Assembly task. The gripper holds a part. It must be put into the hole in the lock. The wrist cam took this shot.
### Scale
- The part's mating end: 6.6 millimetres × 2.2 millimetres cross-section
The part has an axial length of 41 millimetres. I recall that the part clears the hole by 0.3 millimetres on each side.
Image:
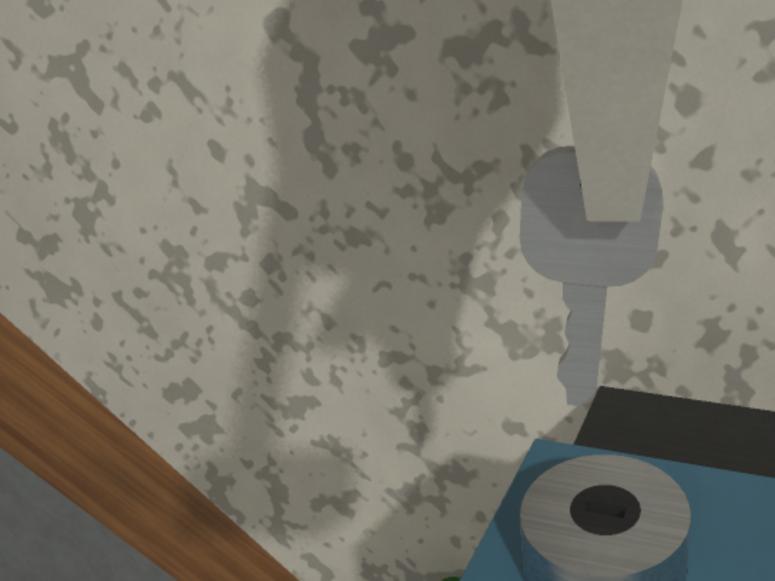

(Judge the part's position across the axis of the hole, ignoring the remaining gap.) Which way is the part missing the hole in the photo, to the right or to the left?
It's missing it to the left.
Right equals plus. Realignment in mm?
5.3 mm
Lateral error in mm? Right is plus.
-5.3 mm
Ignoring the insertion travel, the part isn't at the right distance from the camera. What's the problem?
It's too close to the camera.
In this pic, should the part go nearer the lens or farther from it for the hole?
Farther
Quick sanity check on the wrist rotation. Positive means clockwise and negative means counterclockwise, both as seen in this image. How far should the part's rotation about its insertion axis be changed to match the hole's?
12.9°
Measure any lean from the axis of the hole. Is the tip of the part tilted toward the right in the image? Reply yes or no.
no
